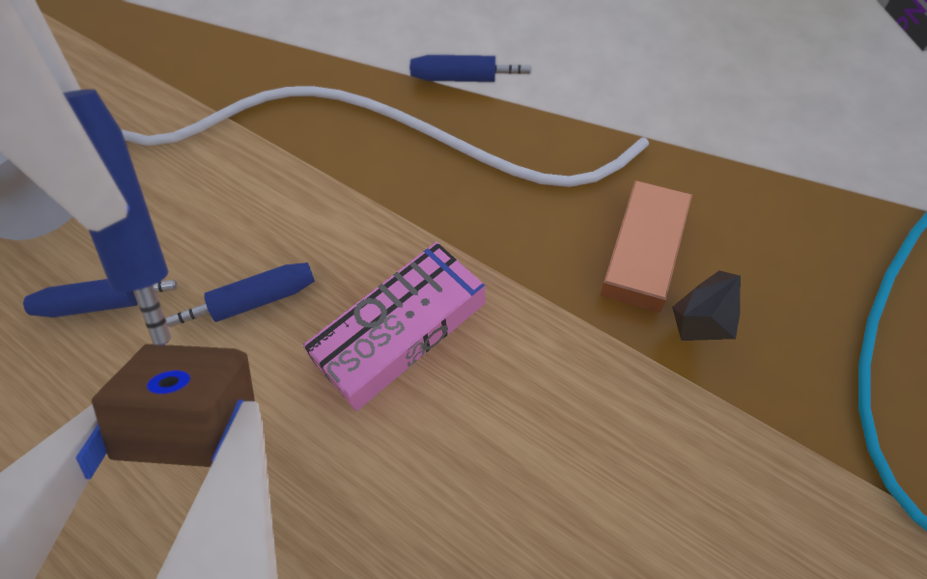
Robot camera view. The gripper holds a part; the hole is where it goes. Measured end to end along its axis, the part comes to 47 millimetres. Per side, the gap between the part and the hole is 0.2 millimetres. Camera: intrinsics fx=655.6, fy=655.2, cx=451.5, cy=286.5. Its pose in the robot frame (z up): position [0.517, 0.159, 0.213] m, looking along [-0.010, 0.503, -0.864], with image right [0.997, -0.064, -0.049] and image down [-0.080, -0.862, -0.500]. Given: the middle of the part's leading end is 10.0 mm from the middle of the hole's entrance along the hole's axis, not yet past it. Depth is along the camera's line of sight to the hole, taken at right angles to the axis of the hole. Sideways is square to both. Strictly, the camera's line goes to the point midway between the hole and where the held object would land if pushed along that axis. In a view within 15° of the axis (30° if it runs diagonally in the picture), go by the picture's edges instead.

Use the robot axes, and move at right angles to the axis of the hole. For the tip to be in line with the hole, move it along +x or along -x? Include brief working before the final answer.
Move right ≈ -0.5 mm, along [0.90, 0.33, -0.30]
Move farther from the camera ≈ 1.2 mm, along [-0.43, 0.77, -0.47]
x: -0.5 × 0.9 + 1.2 × -0.43 = -1.0 mm
Answer: -x
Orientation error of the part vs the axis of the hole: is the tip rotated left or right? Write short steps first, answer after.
Tip at (162, 341)
30 mm back along its center line: (110, 196)
If it were straight, that would be at (128, 193)
The difference has a component of 18.6 px left
At about 6.42 px/mm, that's 18.6 / 6.42 = 2.9 mm
Its back end leans asin(2.9 / 30) = 6° that way, so its tip points right
Answer: Right
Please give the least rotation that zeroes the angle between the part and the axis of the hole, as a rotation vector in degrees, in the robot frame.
[-2, 4, -3]
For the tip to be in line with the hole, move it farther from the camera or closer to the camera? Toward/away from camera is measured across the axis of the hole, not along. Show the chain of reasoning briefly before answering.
Tip at (162, 341), hole at (168, 381)
Gap along the axis ≈ 10.0 mm
Pushed straight in, it lands at (172, 384)
Its miss has a component of 3.2 px closer to the camera
Scale that way ≈ 2.62 px/mm
Offset = 3.2 / 2.62 = 1.2 mm
Answer: Farther
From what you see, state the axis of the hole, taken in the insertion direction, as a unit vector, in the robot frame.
[-0.08, -0.55, -0.83]
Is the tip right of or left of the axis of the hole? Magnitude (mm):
0.5 mm right
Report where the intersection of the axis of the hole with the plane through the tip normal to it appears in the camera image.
(159, 339)
